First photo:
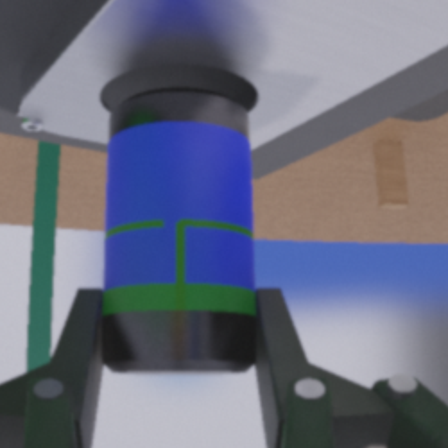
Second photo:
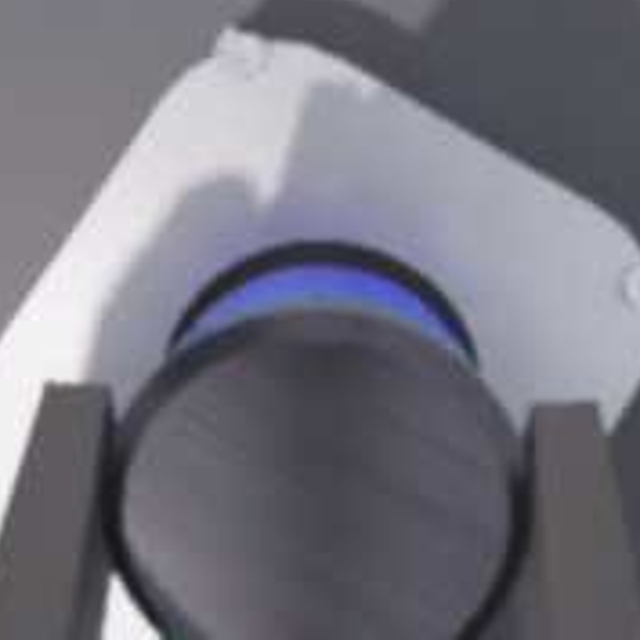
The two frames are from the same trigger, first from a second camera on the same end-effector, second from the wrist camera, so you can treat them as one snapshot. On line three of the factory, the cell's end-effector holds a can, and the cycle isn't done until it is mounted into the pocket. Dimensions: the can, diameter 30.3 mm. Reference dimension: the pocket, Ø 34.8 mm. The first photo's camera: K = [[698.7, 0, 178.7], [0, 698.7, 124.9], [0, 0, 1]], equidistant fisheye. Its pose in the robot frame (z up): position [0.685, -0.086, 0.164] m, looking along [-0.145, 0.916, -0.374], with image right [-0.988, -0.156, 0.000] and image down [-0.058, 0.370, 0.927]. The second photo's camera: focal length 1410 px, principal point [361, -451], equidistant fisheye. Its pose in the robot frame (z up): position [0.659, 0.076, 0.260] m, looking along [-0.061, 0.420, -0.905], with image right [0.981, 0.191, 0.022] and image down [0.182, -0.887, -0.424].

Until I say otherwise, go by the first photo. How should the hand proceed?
It's lined up and straight, so slide it straight in.

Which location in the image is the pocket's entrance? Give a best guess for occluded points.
[179, 100]

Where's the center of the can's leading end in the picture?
[179, 112]

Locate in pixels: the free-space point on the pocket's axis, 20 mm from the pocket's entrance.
[179, 188]

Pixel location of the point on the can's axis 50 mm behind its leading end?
[179, 348]

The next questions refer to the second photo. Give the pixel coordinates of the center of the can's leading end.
[320, 397]

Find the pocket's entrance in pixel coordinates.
[321, 393]

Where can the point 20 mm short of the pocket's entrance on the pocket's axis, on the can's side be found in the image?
[319, 424]

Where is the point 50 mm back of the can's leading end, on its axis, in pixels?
[316, 502]

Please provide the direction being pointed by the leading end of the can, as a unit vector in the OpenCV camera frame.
[-0.02, 0.42, 0.91]

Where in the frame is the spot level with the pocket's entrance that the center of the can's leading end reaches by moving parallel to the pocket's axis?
[321, 393]

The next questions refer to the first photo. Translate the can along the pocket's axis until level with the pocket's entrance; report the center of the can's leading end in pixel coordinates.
[179, 100]
